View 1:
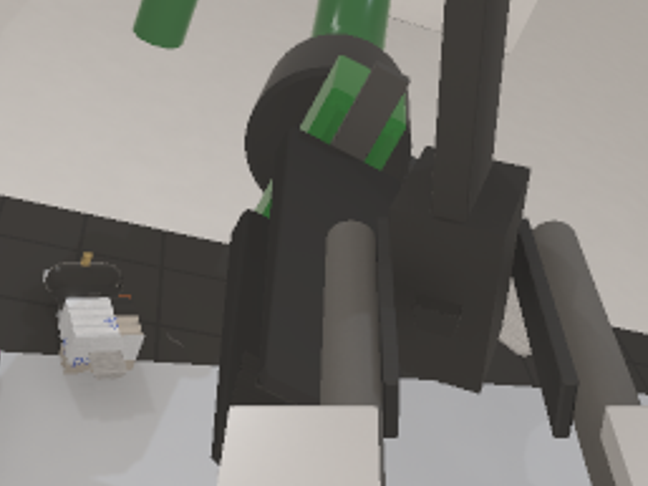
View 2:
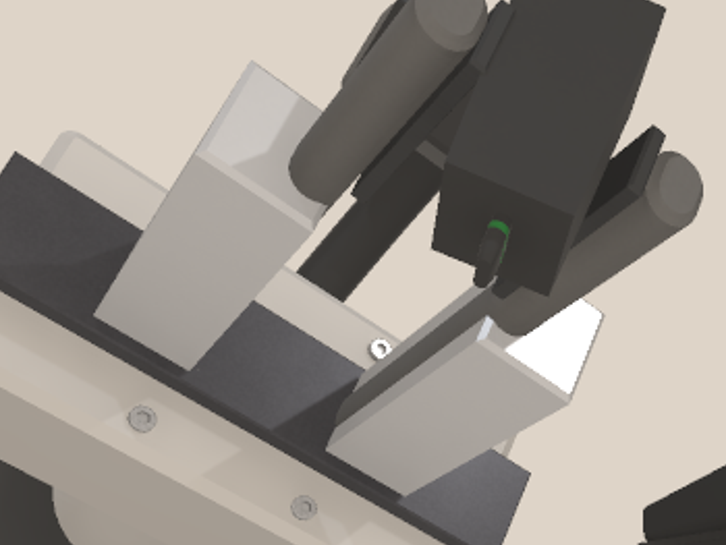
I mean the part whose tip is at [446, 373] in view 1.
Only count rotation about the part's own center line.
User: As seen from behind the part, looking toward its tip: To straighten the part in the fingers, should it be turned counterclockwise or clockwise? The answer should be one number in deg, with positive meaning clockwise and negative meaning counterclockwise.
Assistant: -22

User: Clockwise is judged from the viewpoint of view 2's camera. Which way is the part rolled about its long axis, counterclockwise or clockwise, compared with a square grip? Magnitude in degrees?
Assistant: Counterclockwise, 22 deg

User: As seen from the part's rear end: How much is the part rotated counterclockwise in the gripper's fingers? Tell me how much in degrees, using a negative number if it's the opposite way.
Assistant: -22

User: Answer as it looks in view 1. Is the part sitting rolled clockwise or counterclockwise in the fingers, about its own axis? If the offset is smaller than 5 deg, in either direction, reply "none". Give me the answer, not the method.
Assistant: Clockwise

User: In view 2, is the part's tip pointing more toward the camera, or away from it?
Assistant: Toward
